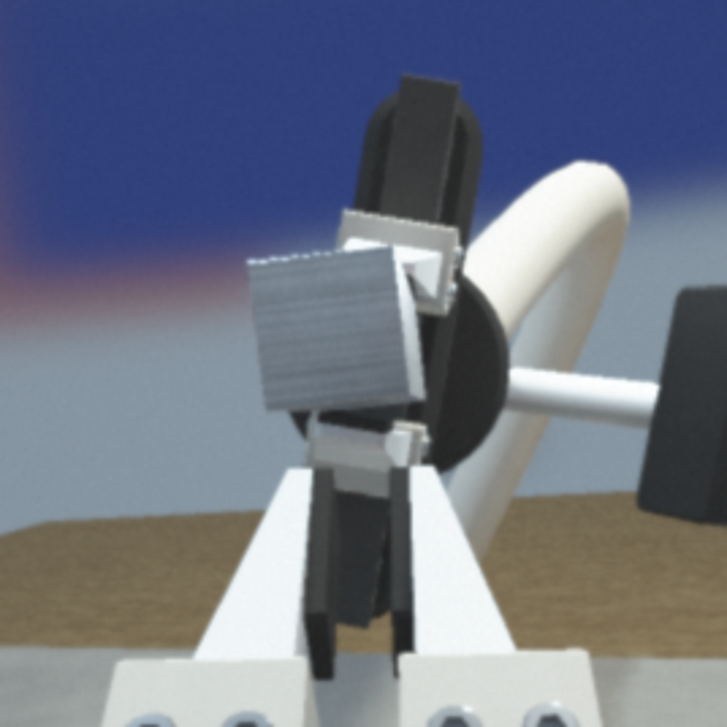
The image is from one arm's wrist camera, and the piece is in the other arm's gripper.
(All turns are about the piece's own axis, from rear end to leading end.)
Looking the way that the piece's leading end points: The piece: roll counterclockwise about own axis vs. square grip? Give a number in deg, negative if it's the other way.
-16.2
